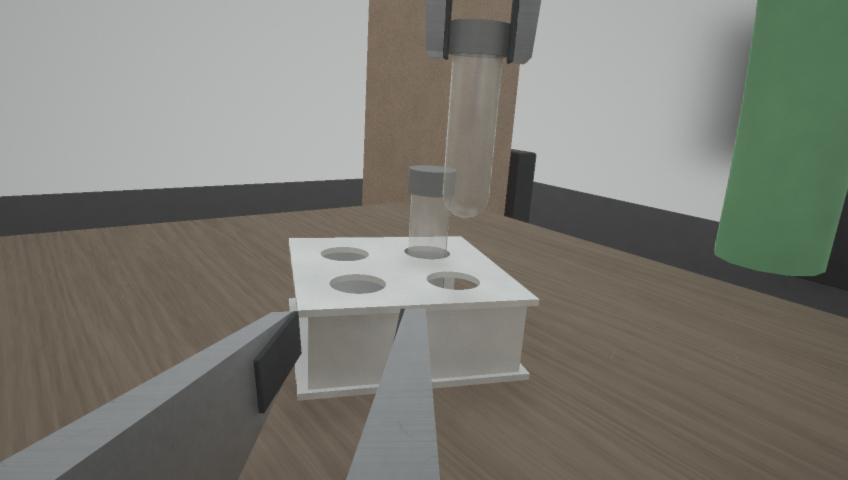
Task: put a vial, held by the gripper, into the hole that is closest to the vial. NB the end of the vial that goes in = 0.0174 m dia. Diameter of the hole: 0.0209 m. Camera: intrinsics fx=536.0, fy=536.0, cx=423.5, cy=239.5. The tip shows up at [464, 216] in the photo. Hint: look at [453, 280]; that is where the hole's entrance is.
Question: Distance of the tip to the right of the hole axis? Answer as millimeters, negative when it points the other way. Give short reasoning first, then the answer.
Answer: Tip at [464, 216], hole at [453, 280]
Gap along the axis ≈ 25.6 mm
Pushed straight in, it lands at [458, 280]
Its miss has a component of 5.3 px to the right
Scale that way ≈ 2.58 px/mm
Offset = 5.3 / 2.58 = 2.1 mm
=> 2.1
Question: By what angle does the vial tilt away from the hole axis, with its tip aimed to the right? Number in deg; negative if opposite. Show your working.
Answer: Tip at [464, 216]
50 mm back along its center line: [475, 78]
If it were straight, that would be at [475, 78]
The difference has a component of 0.0 px to the left
At about 2.85 px/mm, that's 0.0 / 2.85 = 0.0 mm
Its upper end leans asin(0.0 / 50) = 0° that way
=> 0
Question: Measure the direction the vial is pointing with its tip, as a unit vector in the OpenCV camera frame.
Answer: [-0.06, 0.96, 0.26]
